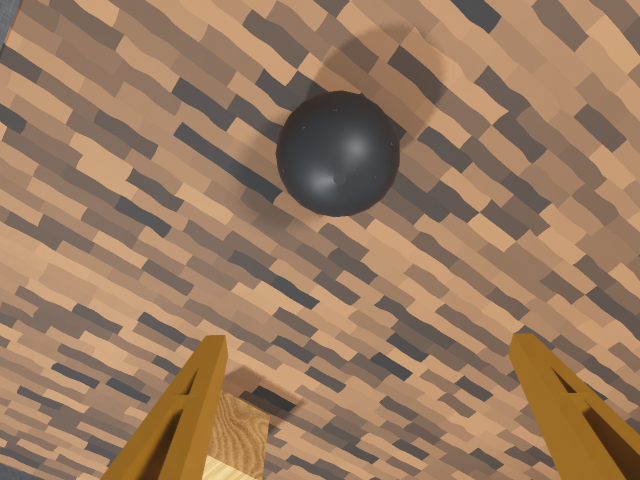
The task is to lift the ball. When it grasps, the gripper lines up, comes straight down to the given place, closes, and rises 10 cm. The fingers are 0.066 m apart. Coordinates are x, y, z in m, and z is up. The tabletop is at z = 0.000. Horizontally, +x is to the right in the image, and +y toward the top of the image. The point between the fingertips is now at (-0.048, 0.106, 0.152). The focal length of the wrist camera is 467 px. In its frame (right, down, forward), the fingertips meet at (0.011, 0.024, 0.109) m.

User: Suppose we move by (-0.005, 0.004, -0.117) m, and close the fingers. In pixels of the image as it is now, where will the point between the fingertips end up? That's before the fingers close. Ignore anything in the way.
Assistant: (335, 157)

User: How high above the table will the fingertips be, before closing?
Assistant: 0.035 m

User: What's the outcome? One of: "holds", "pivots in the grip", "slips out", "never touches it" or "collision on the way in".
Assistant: holds

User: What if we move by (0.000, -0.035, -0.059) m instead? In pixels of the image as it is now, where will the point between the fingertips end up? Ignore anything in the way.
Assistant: (350, 307)

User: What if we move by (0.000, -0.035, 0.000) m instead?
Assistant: (361, 442)
